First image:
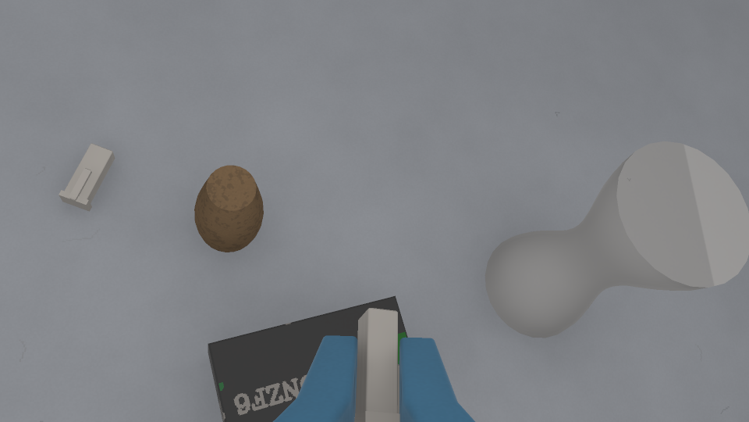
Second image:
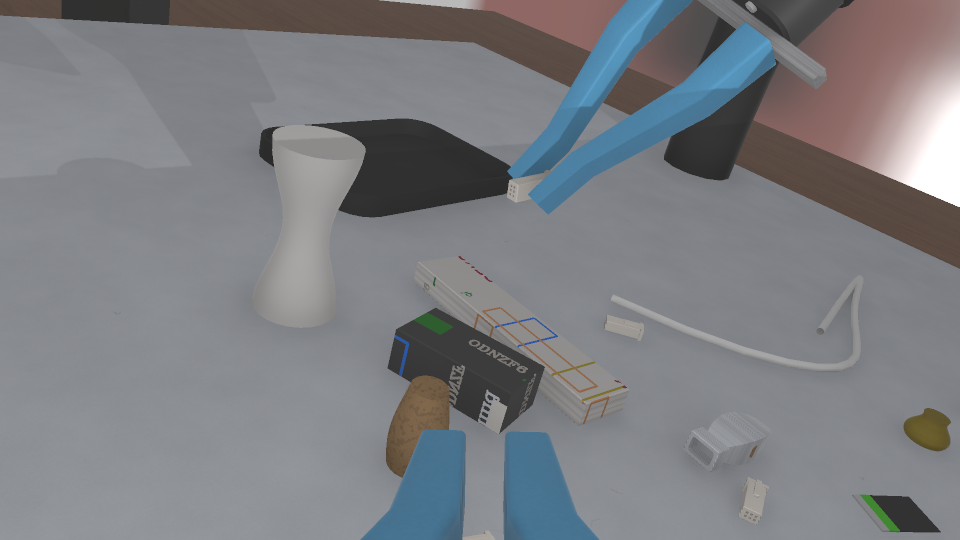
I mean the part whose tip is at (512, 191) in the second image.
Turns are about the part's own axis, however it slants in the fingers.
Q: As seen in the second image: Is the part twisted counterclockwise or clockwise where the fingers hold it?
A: Counterclockwise
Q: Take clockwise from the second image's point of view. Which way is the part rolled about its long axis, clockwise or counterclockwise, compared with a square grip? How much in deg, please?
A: 17° counterclockwise
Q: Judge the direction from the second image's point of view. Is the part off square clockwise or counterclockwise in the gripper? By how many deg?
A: 17° counterclockwise
